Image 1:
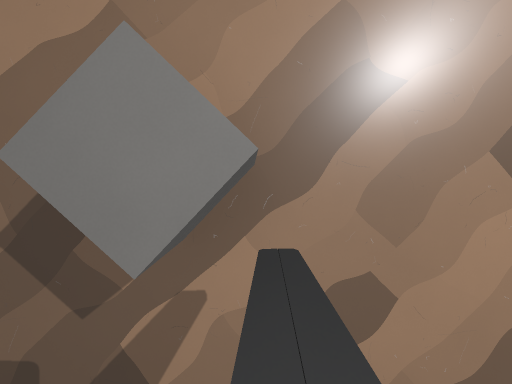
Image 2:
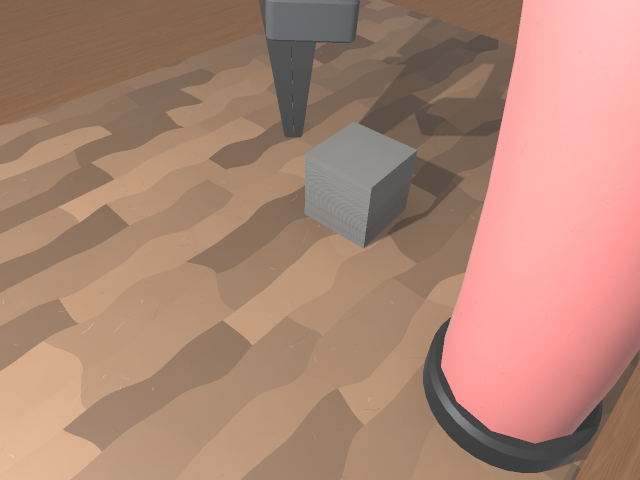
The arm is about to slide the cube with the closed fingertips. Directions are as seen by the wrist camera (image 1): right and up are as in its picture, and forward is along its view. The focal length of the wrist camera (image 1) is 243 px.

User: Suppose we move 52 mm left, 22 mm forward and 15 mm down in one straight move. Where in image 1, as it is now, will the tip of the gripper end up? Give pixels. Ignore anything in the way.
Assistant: [155, 273]

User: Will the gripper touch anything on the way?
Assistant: No.

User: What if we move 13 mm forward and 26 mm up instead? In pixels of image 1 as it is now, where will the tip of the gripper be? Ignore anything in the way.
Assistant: [274, 180]

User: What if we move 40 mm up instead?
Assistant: [277, 138]

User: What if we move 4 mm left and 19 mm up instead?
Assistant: [265, 200]
